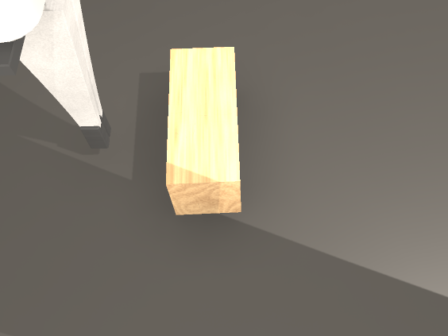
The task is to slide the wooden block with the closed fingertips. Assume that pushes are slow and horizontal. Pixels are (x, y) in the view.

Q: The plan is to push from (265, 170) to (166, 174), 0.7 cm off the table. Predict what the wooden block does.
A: It slides, and turns clockwise by about 50° (seen from above).
